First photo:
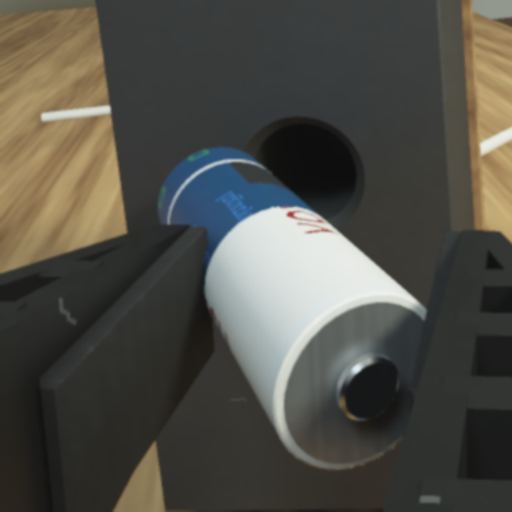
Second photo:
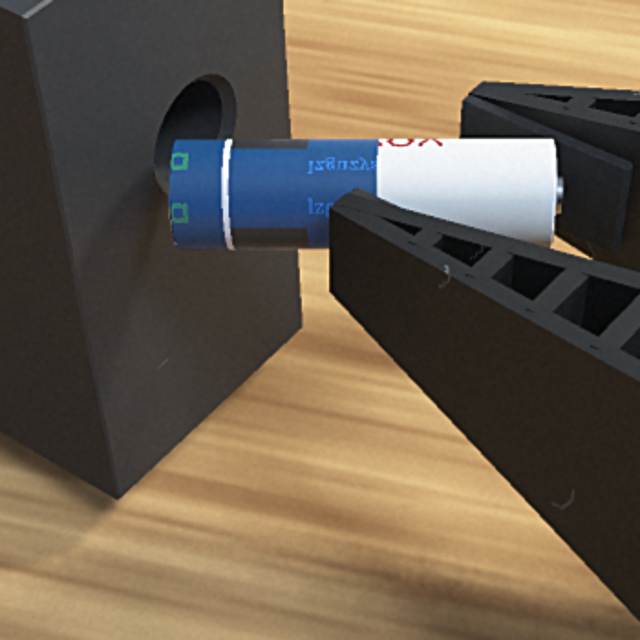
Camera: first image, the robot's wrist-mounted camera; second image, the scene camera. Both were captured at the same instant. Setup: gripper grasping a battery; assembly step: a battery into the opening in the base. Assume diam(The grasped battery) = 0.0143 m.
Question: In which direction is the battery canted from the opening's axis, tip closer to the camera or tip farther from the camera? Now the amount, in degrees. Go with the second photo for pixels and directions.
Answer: closer, 24 deg
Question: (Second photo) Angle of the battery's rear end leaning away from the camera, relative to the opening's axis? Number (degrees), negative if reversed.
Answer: 24
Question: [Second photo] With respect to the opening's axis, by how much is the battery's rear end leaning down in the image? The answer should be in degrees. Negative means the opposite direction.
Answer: -25
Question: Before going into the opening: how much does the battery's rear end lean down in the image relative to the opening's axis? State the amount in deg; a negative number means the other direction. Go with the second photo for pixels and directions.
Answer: -25
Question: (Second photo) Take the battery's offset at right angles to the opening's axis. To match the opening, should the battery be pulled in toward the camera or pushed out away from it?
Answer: Pushed out
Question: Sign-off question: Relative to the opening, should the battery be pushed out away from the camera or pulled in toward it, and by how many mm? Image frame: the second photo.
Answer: Out away from the camera, 6 mm
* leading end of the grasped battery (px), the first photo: (214, 199)
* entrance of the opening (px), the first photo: (301, 177)
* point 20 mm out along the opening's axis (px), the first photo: (253, 240)
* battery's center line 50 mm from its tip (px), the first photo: (364, 382)
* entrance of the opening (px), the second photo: (196, 136)
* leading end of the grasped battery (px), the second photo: (175, 194)
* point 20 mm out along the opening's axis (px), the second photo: (312, 190)
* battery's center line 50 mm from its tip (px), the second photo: (553, 194)
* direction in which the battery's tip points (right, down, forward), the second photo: [-1.00, -0.01, 0.05]
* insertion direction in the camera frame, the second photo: [-0.81, -0.45, 0.39]
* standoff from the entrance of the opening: 5 mm
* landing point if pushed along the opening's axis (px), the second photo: (147, 180)
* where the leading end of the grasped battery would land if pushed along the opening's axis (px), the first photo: (228, 185)
